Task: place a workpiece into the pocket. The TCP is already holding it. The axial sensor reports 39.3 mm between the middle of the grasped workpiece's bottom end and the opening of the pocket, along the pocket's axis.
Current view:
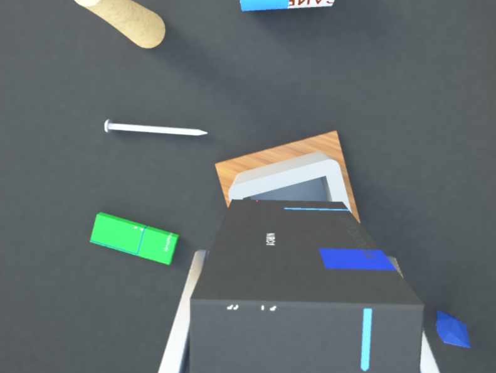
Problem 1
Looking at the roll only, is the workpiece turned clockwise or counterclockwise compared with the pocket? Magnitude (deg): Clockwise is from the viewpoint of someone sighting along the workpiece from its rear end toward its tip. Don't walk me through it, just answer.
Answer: Clockwise, 17°

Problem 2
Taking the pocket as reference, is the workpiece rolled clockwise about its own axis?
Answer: Yes

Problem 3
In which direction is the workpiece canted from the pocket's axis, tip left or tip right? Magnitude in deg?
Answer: 0°

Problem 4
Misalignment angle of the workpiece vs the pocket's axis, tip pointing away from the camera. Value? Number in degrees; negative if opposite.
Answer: 0

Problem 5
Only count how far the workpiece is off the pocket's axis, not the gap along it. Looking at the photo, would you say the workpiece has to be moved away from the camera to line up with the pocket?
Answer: Yes

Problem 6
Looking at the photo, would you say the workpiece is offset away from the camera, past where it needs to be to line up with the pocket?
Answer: No

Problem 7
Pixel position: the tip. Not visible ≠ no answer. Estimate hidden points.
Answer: x=286, y=227

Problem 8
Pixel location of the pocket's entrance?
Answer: x=290, y=208

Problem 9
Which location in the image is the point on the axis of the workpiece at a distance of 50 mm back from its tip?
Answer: x=297, y=308

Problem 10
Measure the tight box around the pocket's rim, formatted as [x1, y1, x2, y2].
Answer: [242, 175, 337, 240]

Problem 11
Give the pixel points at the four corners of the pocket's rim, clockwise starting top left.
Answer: x=242, y=198, x=325, y=175, x=337, y=219, x=254, y=240

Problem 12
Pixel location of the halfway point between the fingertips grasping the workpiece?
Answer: x=293, y=257

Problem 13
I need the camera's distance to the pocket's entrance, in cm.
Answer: 16.6 cm

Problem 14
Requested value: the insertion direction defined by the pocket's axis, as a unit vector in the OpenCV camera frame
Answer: [0.01, -0.09, 1.00]

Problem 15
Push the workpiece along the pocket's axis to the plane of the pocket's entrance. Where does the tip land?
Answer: x=282, y=198

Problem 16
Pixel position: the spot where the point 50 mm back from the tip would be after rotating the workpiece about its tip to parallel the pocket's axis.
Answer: x=297, y=308
